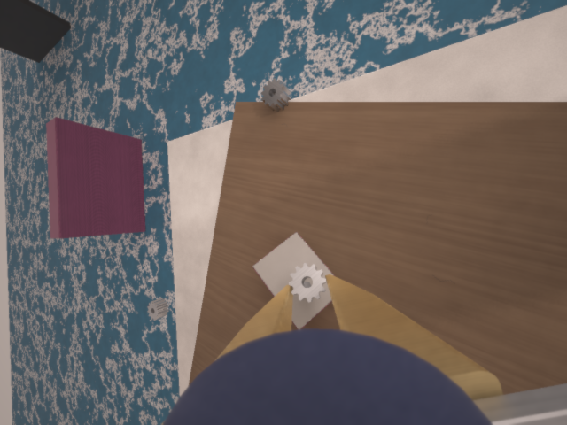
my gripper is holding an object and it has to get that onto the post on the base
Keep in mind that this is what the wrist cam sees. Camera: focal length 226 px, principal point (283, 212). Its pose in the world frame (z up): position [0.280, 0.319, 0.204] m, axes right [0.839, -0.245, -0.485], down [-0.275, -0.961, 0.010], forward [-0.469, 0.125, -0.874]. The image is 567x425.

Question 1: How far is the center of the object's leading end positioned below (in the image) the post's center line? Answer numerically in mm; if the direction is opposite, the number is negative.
-1.8

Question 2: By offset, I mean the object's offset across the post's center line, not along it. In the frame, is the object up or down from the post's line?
It's up from the line in the frame.

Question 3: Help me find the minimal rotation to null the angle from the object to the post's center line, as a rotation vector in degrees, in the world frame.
[-1, 8, -2]

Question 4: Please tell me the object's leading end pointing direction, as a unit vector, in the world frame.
[-0.36, -0.27, -0.89]

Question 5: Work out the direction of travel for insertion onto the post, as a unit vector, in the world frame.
[-0.49, -0.27, -0.83]

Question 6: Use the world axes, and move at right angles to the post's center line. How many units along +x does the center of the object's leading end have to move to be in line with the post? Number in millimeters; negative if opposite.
-1.8

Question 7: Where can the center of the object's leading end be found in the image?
(309, 283)

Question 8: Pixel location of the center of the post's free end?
(306, 286)

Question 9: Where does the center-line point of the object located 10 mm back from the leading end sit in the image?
(307, 282)

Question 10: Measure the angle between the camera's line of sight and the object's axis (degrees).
6

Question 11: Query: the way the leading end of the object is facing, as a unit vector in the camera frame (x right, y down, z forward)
[0.19, 0.35, 0.92]

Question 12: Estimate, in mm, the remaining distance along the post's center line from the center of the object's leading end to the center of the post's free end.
Can't tell exactly from nearly end-on: about 0 to 12 mm. A side view would help.

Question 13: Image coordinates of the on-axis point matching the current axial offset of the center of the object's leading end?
(306, 285)
